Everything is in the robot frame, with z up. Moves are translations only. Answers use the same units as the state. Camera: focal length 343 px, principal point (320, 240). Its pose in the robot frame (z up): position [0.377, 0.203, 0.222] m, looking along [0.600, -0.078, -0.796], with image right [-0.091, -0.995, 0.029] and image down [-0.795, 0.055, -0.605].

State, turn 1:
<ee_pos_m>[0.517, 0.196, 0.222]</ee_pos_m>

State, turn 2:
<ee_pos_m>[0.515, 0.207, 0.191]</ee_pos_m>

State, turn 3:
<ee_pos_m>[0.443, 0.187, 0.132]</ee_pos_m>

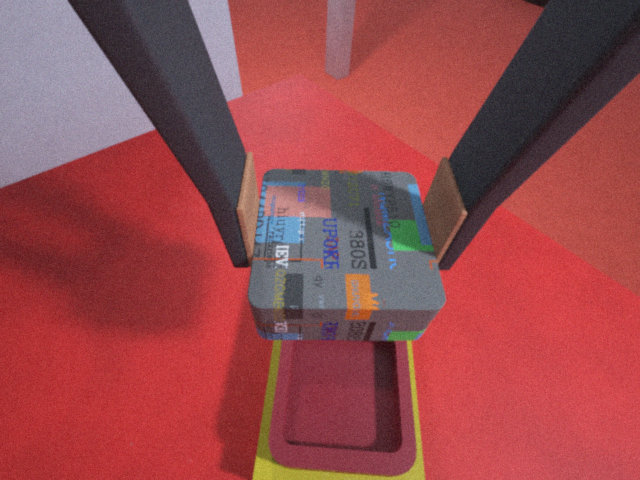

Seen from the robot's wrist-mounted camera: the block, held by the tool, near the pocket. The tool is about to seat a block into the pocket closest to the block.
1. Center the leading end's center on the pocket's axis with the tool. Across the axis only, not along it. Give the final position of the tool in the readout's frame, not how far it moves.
[0.422, 0.181, 0.132]
